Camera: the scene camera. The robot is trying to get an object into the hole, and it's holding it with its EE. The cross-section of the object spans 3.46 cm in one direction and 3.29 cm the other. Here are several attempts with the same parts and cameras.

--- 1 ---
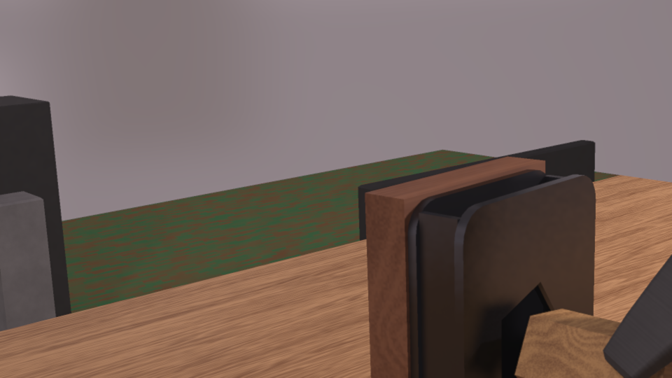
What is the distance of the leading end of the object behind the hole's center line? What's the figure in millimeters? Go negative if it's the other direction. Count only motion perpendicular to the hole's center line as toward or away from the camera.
-6.3
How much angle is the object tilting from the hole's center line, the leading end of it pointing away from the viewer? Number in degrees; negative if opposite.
0
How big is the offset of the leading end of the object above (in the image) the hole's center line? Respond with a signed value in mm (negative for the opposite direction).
-2.7
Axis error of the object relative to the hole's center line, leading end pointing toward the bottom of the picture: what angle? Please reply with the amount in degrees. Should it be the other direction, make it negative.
0
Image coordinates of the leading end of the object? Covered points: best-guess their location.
[543, 351]

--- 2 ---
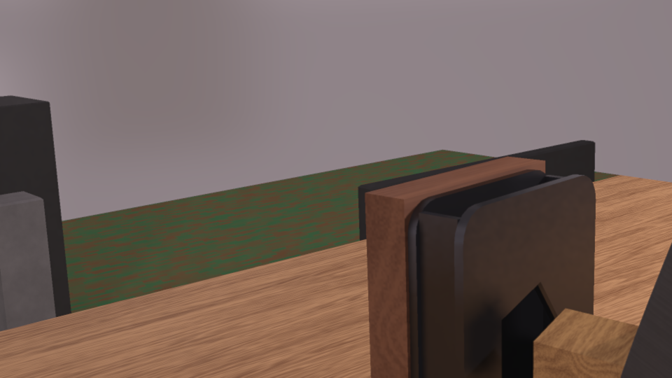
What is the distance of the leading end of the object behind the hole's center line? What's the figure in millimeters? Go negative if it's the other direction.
-5.3
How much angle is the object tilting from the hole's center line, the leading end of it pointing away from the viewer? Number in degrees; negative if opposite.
0
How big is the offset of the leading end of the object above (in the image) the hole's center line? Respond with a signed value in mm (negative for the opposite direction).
-3.5
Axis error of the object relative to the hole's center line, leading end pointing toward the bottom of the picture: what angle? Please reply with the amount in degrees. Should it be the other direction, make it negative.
0
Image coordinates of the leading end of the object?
[556, 357]

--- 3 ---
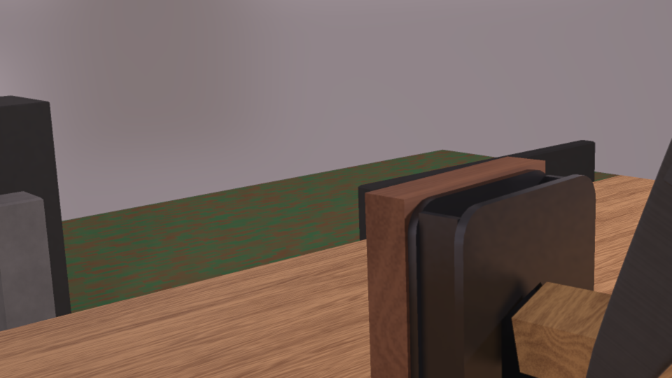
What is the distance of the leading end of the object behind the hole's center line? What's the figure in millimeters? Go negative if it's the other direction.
-3.2
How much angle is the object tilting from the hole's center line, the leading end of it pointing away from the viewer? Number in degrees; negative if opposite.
10
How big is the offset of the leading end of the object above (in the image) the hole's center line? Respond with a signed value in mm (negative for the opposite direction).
4.9
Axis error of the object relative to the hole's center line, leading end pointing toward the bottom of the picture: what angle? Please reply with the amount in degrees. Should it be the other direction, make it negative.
0
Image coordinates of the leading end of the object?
[543, 330]

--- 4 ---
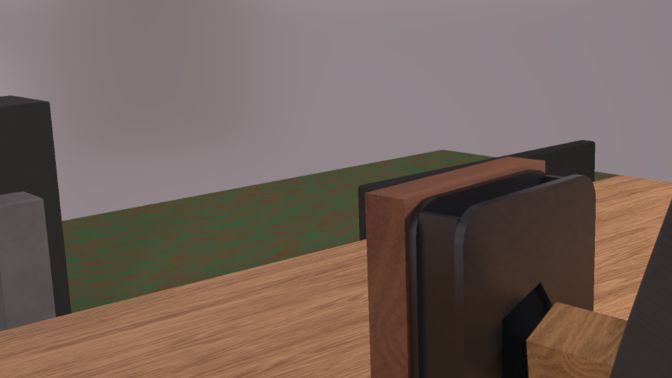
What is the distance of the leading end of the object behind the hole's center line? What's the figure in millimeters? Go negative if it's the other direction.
3.3
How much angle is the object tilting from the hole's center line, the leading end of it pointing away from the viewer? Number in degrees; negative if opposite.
-1
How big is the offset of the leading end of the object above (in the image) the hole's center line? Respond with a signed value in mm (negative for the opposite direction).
-1.1
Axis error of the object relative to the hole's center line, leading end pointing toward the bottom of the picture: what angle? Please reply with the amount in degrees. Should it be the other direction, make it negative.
-1
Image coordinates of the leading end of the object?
[550, 349]
